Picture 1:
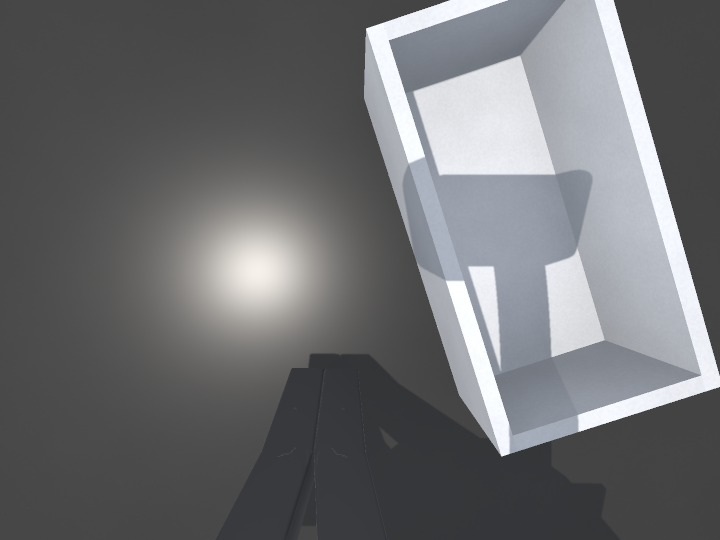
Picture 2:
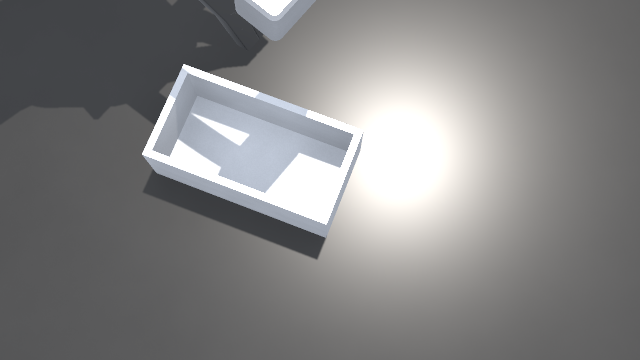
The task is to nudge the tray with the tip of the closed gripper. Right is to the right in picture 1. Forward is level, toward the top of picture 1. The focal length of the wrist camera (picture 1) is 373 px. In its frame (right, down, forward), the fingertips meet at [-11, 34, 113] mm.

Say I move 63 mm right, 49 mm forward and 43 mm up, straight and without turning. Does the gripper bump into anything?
Yes

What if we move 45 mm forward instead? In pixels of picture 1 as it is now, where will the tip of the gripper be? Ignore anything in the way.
[324, 233]

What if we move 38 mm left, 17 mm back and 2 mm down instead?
[203, 434]

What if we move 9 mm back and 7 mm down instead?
[326, 401]

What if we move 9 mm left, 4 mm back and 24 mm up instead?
[279, 431]

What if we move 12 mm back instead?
[325, 420]

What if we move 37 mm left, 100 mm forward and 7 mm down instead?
[206, 54]
